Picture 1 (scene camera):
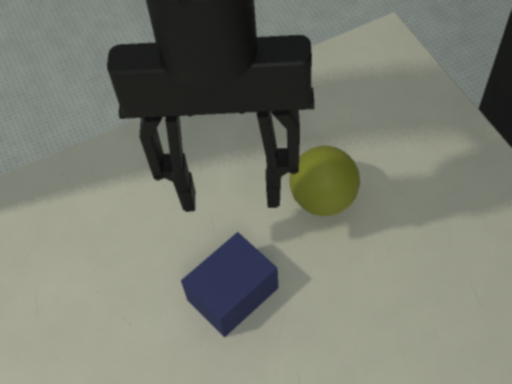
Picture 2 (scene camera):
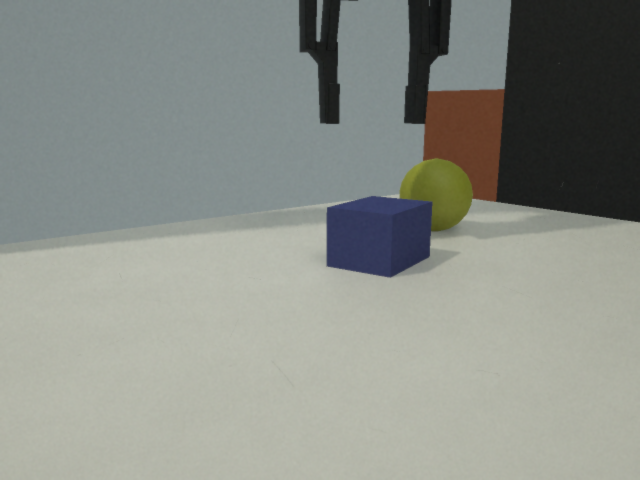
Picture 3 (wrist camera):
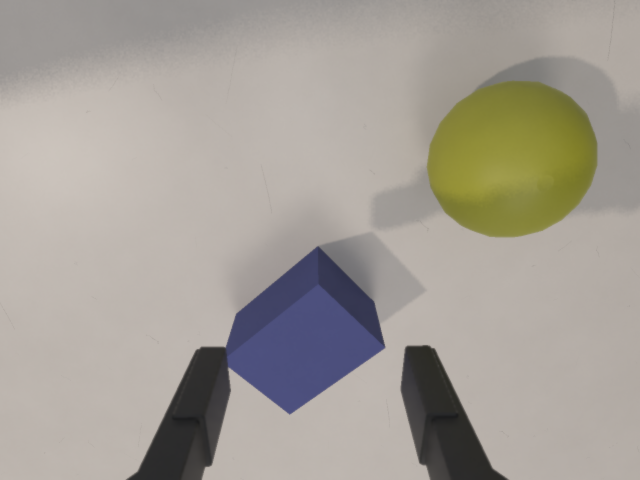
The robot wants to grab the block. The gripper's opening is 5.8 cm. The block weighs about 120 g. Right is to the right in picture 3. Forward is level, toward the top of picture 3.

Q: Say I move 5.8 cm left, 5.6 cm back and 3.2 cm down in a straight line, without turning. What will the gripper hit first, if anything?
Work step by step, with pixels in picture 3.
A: Path of the gripper's tip: (315, 369) to (189, 416)
Height above the table: 9.7 cm to 6.5 cm
Nothing is in the way.
Answer: Nothing
